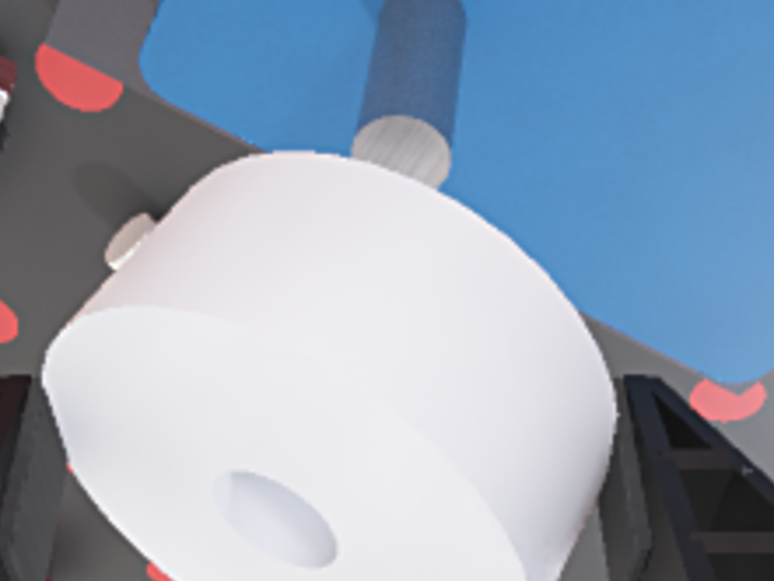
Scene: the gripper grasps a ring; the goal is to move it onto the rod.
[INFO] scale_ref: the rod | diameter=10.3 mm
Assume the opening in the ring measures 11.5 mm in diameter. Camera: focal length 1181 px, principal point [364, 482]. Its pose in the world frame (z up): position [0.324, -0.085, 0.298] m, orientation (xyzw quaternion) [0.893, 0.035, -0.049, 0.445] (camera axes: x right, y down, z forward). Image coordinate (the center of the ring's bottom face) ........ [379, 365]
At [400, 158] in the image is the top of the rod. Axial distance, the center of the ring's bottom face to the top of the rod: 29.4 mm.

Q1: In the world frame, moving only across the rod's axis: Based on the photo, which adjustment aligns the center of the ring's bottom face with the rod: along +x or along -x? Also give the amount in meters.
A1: 0.001 m -x
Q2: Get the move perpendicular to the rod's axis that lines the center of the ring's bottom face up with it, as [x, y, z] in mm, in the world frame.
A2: [-1.1, -0.5, 0.0]
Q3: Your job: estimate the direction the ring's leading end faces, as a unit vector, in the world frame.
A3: [0.35, 0.02, -0.94]
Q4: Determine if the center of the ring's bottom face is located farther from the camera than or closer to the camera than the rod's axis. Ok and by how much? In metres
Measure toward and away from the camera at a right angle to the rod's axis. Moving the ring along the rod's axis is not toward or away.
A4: 0.001 m closer
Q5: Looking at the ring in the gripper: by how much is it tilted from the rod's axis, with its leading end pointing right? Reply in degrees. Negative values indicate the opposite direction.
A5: +20
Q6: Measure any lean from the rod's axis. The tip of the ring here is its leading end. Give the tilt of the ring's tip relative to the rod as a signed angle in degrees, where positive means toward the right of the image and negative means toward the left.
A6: +20°
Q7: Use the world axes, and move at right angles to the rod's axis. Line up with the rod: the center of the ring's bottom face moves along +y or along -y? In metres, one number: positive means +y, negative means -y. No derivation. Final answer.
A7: -0.001
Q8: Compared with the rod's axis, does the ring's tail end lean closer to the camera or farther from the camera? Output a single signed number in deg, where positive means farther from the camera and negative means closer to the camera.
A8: +3
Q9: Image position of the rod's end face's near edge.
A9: [407, 116]
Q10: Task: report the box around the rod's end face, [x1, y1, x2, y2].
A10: [351, 116, 450, 198]
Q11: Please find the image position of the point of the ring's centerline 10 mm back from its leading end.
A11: [325, 445]
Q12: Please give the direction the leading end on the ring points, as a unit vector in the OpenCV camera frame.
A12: [0.46, -0.72, 0.52]
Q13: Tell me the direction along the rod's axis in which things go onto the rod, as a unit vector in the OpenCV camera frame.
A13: [0.12, -0.79, 0.60]
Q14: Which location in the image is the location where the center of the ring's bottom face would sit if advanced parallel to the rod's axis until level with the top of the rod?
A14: [411, 155]
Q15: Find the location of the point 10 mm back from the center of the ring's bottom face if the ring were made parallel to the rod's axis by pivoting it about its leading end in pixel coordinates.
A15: [366, 454]
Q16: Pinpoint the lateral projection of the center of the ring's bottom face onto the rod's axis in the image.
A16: [367, 368]
